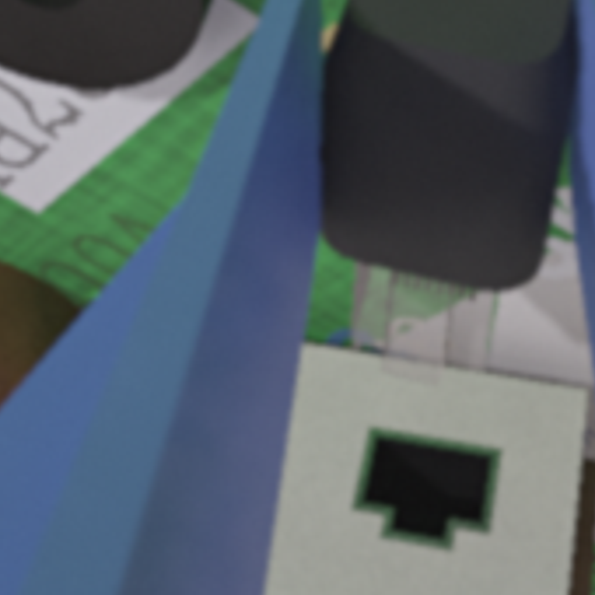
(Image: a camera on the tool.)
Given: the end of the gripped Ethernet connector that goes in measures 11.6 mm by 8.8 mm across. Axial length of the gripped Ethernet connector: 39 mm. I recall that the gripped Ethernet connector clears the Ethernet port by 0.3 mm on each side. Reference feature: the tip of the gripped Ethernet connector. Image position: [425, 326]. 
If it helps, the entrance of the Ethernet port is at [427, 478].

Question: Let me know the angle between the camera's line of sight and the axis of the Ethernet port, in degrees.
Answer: 26
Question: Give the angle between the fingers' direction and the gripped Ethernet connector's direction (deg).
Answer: 69
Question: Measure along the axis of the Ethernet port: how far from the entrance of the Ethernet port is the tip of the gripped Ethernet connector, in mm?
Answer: 27.6 mm
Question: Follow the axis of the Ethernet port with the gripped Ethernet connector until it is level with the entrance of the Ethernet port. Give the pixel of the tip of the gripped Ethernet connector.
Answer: [425, 479]
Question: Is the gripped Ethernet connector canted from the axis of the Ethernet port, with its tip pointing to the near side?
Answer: yes
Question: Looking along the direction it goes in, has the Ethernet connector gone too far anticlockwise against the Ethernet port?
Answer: No
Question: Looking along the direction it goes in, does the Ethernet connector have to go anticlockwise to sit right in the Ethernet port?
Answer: Yes
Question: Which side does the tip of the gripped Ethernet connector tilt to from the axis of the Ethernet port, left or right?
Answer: left
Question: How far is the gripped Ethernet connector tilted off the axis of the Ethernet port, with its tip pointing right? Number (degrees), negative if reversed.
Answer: -4
